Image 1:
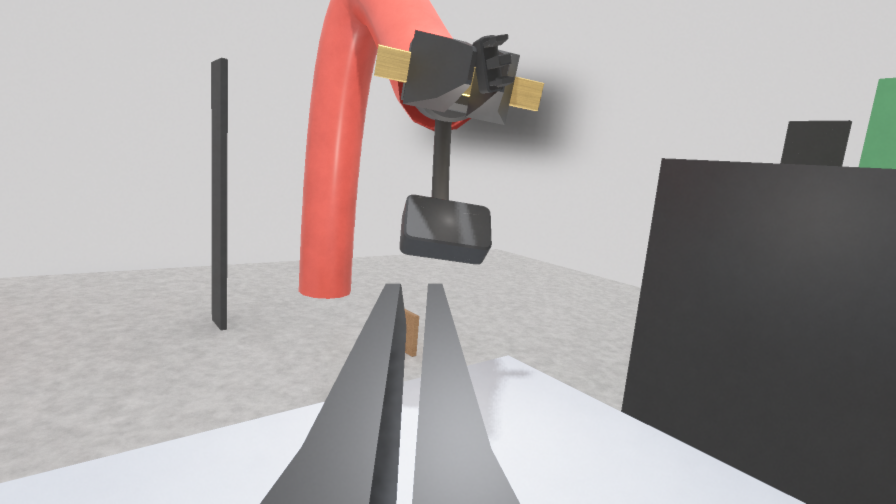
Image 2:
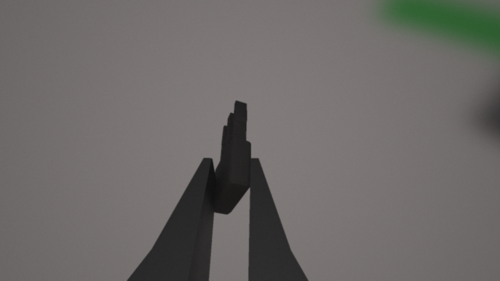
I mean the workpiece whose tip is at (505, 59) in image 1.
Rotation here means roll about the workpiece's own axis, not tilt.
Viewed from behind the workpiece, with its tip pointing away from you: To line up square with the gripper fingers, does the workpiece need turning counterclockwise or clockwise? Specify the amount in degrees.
counterclockwise, 22 degrees
